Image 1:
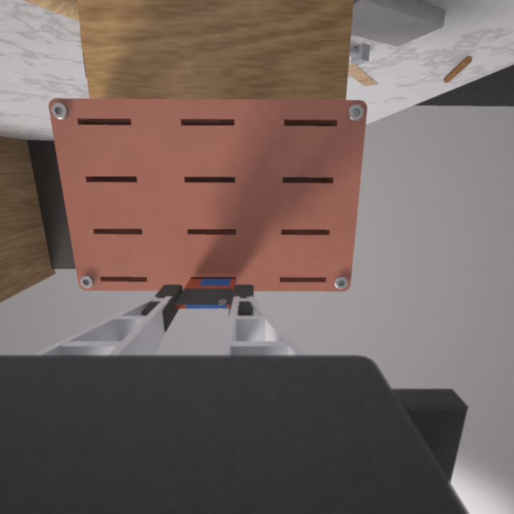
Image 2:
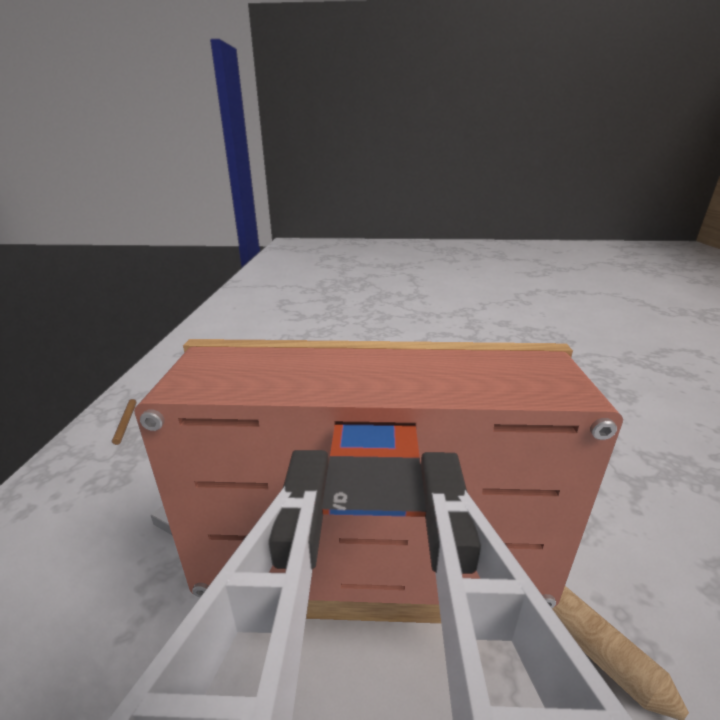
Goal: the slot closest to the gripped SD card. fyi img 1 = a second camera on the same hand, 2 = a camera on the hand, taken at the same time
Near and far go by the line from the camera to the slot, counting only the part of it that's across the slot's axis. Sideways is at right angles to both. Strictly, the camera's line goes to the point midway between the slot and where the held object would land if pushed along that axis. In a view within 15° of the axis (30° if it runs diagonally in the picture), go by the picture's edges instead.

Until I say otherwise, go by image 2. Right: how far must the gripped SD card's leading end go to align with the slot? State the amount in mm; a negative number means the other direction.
0
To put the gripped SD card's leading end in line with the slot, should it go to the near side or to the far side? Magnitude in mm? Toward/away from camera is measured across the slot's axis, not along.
0 mm
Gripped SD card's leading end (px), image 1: (213, 280)
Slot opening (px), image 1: (213, 279)
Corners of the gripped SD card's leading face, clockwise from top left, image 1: (190, 278), (235, 278), (236, 282), (190, 282)
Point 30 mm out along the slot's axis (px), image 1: (204, 303)
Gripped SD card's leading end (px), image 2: (375, 428)
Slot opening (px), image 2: (375, 425)
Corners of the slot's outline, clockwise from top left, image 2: (333, 421), (416, 422), (416, 430), (334, 428)
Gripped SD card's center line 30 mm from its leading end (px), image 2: (373, 506)
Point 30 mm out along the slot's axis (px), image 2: (374, 502)
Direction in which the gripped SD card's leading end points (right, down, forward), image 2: [0.04, -0.47, 0.88]
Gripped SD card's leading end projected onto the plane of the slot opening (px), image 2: (375, 425)
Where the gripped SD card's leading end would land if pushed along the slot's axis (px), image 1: (213, 279)
